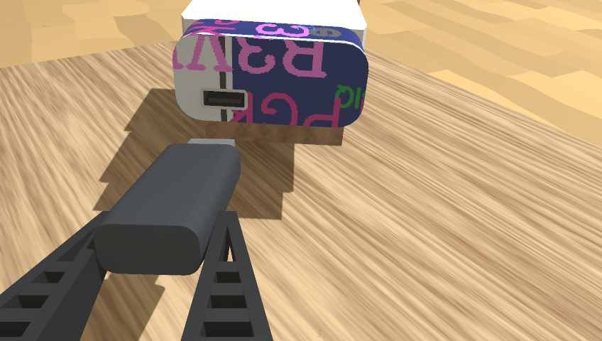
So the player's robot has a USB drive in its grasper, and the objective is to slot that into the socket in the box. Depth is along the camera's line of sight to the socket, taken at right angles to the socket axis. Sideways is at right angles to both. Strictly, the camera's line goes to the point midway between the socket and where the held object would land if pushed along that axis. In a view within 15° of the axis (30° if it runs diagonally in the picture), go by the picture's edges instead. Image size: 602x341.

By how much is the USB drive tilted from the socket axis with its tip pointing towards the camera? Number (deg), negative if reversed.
-9.1
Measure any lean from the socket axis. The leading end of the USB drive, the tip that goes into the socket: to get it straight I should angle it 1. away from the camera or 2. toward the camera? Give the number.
2
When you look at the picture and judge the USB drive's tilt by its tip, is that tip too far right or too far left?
The tip is too far right.
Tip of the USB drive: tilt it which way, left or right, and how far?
5.9° to the left
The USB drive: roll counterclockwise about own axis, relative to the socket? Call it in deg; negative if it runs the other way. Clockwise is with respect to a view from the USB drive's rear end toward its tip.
3.5
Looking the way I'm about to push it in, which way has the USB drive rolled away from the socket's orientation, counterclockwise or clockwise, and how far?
Counterclockwise, 3.5°.
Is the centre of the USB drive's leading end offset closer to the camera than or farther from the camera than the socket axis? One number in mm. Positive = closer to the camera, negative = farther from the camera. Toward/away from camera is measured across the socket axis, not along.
-4.8
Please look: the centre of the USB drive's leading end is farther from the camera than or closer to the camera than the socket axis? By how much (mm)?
Farther, 4.8 mm
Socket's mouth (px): [224, 99]
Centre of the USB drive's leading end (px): [213, 146]
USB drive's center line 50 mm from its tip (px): [152, 243]
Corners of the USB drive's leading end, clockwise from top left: [190, 138], [234, 138], [235, 154], [192, 153]
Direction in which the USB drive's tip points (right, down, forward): [0.04, -0.38, 0.92]
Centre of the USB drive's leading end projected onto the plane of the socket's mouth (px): [223, 113]
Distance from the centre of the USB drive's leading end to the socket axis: 4.9 mm
